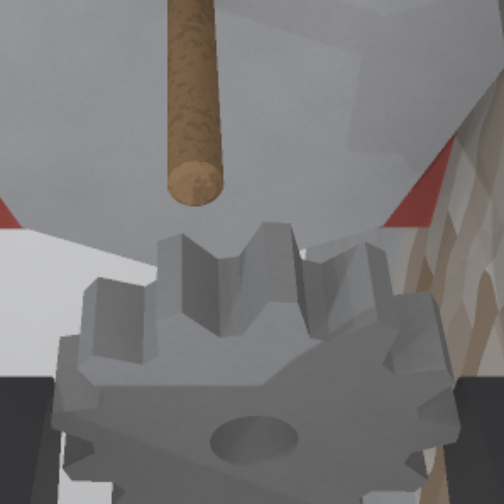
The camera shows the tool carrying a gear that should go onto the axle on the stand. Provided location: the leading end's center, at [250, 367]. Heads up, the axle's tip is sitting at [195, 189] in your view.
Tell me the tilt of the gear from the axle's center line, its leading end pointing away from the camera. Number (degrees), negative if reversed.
0

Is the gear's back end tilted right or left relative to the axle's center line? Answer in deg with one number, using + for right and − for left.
-1

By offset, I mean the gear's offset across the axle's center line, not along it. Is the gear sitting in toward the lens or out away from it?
in

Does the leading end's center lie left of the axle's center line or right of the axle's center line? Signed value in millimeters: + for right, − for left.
6.3

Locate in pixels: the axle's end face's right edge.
[216, 187]

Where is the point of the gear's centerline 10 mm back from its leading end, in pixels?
[253, 433]

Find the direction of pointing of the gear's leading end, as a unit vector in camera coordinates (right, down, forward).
[0.00, -0.81, 0.59]

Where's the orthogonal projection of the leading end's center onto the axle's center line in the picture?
[201, 400]

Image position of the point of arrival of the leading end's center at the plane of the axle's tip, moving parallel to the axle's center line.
[235, 153]

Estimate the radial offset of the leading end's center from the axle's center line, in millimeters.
8.9
